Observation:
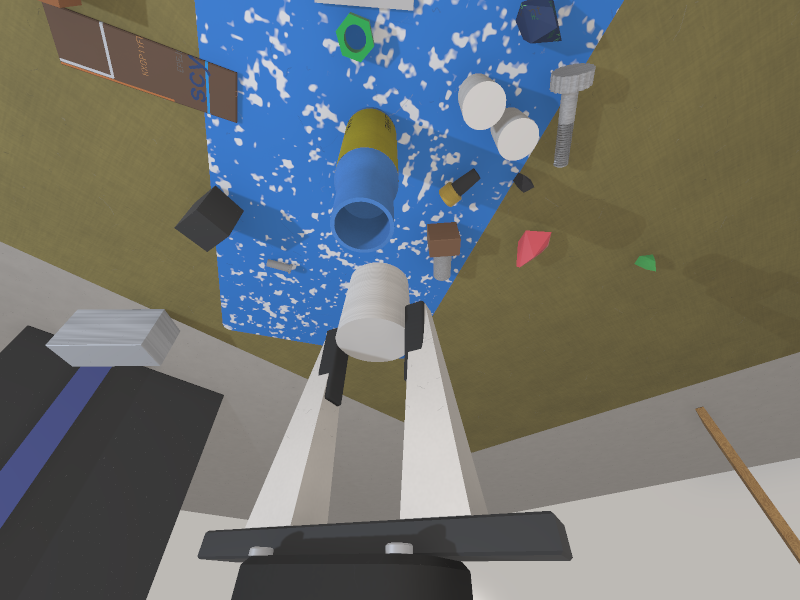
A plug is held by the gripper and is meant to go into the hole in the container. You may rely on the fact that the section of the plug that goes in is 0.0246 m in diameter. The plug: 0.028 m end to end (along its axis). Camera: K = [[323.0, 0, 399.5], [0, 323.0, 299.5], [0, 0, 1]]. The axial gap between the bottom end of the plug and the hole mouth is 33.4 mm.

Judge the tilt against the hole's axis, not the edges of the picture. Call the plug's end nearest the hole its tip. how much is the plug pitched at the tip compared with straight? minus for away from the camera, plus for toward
+2.5°

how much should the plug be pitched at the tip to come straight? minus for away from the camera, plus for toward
-2.5°

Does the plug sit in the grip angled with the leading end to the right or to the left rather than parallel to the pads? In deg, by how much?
0.0 degrees

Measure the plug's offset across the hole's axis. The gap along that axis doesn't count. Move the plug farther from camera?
No

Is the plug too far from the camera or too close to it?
Too far from the camera, by 4 mm.

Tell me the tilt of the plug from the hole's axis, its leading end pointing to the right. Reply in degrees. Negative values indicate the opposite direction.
2.5

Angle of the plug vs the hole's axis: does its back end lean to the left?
Yes
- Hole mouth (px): (362, 227)
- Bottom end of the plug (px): (379, 284)
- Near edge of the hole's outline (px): (363, 201)
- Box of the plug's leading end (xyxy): [350, 262, 408, 303]
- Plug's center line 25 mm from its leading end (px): (374, 335)
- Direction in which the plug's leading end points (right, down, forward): [0.02, -0.74, 0.67]
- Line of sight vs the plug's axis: 45.5 degrees
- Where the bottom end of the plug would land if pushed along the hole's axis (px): (380, 235)
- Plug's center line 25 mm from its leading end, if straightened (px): (378, 333)
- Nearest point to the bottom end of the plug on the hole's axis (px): (357, 275)
